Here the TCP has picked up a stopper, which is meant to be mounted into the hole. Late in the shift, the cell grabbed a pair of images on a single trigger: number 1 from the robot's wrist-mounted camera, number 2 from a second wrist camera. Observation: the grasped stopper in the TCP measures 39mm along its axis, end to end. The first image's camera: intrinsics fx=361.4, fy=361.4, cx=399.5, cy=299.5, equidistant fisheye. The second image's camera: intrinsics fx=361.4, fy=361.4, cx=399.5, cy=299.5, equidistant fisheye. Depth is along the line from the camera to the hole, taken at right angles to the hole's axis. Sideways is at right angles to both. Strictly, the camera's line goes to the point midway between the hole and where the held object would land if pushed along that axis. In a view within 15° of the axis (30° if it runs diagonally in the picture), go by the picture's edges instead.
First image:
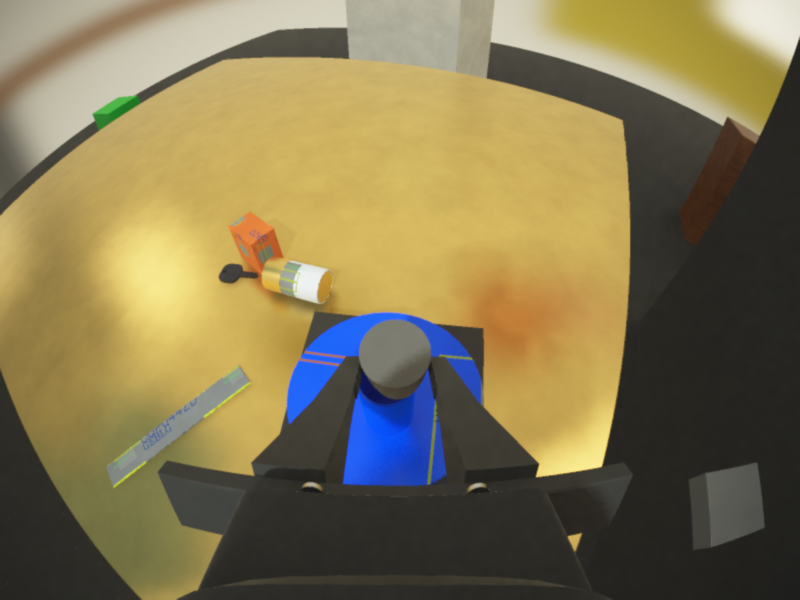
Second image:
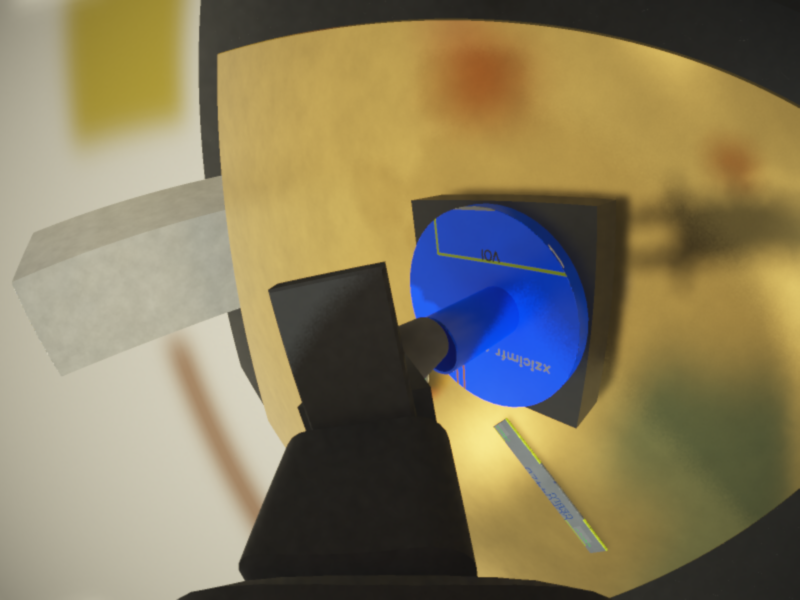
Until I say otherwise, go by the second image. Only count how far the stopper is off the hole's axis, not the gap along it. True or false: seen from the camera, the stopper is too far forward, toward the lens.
True
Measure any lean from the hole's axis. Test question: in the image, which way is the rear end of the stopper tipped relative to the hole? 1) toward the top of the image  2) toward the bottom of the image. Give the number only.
2
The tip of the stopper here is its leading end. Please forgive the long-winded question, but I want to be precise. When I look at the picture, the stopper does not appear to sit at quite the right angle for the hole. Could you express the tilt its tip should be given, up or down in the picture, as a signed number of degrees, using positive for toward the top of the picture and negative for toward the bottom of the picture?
-5.5°
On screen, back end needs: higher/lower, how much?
Higher, 5.5°
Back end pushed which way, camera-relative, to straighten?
Away from the camera.
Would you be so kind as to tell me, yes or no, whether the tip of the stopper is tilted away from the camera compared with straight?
Yes
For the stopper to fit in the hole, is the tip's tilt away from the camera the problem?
Yes
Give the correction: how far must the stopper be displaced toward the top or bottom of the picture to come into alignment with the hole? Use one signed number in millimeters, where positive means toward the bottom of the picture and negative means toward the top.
+4.8 mm
